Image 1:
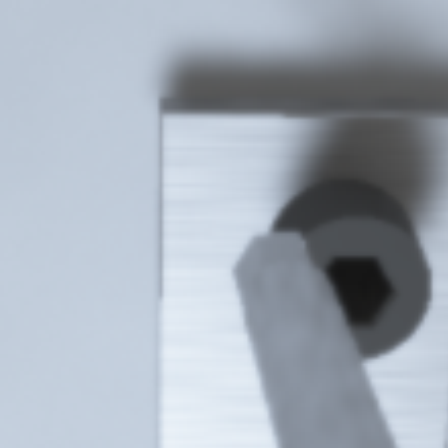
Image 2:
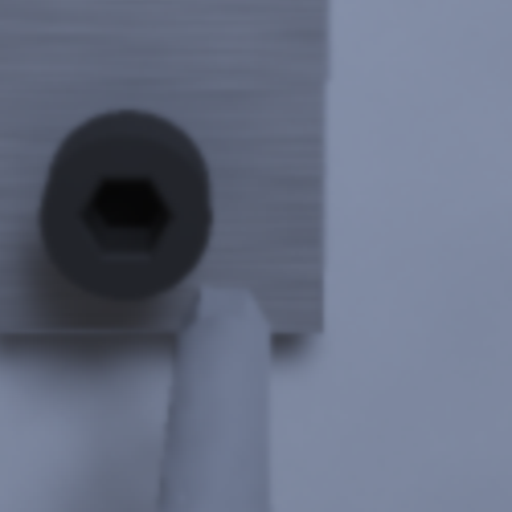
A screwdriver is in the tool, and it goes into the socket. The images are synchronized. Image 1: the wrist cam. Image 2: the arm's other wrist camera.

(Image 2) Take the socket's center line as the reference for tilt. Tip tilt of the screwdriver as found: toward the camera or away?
As found, the tip is tilted 2° toward the camera.
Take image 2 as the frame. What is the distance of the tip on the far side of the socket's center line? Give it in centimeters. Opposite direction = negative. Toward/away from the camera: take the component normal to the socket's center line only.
0.80
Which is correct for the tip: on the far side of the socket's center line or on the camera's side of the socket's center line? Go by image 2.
Far side
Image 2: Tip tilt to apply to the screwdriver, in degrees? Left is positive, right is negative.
+2°
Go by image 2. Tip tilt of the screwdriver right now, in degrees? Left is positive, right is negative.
-2°
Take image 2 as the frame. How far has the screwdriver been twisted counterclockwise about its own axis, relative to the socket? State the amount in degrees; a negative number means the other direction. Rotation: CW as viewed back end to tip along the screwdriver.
0
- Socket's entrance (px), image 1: (353, 291)
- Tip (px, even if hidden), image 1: (275, 266)
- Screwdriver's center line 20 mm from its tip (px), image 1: (301, 345)
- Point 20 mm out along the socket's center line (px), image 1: (378, 373)
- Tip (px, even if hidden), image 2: (223, 322)
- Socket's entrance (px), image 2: (125, 219)
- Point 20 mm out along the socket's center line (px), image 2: (120, 275)
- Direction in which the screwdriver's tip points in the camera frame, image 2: [0.04, -0.31, 0.95]
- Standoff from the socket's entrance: 1.08 cm
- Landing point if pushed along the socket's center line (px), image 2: (221, 290)
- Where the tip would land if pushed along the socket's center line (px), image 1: (267, 227)
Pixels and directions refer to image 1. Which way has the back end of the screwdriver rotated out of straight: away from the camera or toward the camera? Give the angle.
Toward the camera, 2°
